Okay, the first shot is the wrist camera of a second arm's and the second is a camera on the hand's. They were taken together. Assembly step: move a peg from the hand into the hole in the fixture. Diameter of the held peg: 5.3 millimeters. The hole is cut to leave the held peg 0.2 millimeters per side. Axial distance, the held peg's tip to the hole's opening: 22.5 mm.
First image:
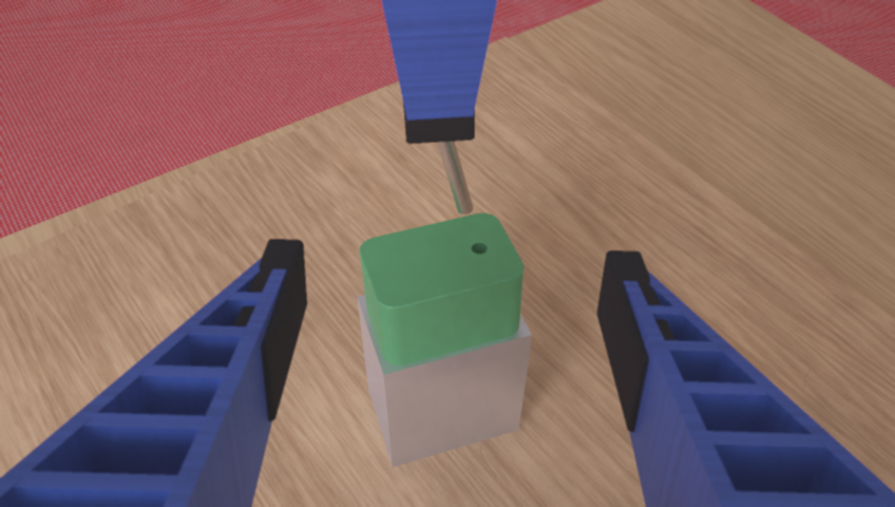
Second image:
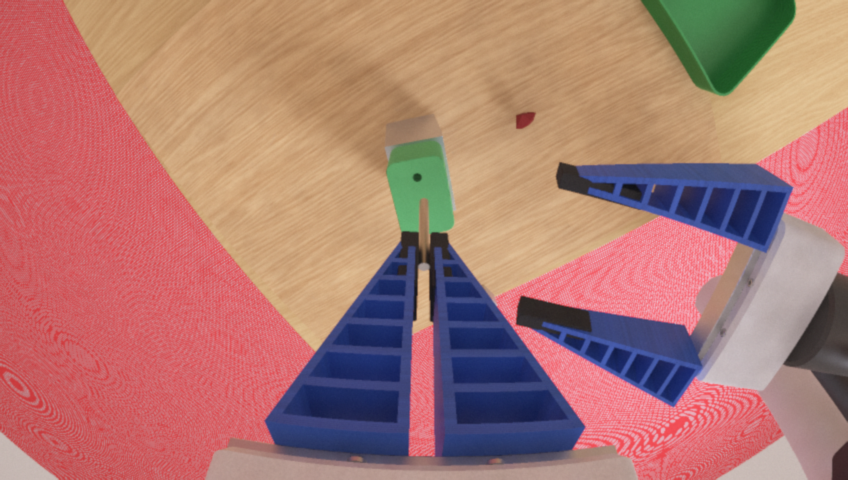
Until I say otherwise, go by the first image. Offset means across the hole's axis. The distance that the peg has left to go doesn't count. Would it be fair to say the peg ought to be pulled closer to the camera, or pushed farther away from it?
pushed
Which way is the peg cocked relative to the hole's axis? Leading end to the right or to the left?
right
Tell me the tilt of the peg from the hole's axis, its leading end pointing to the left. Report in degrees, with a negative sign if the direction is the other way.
-12
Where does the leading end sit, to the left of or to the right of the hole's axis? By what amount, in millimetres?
4.9 mm left
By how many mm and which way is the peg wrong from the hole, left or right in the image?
4.9 mm left
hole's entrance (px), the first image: [479, 248]
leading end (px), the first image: [465, 208]
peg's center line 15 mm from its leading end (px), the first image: [455, 174]
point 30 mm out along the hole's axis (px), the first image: [480, 181]
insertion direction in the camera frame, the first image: [0.01, 0.70, 0.71]
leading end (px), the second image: [423, 201]
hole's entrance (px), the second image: [417, 177]
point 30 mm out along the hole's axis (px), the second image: [416, 198]
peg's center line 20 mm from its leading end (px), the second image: [423, 225]
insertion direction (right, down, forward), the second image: [0.00, -0.51, 0.86]
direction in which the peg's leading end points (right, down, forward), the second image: [0.00, -0.69, 0.73]
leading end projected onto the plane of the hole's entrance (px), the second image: [423, 185]
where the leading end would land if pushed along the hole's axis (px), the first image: [465, 257]
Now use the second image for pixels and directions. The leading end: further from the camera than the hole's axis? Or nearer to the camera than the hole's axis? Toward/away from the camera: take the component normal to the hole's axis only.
further
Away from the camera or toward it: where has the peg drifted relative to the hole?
Away from it
